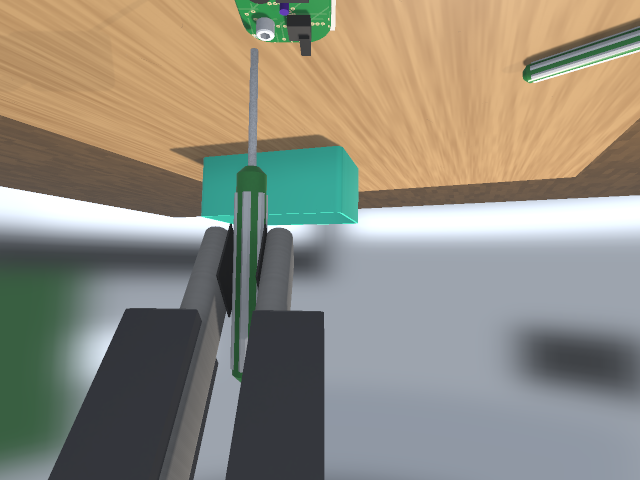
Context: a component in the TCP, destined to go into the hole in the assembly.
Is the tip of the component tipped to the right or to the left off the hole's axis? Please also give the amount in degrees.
Left, 0.6 degrees
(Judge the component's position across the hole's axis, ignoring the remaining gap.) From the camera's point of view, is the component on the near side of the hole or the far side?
The far side.
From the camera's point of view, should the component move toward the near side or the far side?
Toward the near side.
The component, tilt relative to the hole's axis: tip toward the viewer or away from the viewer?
Toward
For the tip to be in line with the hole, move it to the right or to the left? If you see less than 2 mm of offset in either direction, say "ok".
Right
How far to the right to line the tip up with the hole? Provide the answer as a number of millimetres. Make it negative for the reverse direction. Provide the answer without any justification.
3.7
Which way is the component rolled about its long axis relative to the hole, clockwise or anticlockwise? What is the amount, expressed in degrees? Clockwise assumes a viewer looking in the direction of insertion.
Unclear from this view: probably between 20.0 degrees clockwise and 24.0 degrees anticlockwise. A closer look or another angle would help.
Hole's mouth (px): (265, 36)
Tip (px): (254, 49)
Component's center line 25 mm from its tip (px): (253, 115)
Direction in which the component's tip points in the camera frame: [0.01, -1.00, 0.04]
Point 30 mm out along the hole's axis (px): (262, 117)
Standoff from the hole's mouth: 1.5 mm
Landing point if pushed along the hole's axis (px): (254, 45)
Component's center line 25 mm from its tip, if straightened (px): (252, 114)
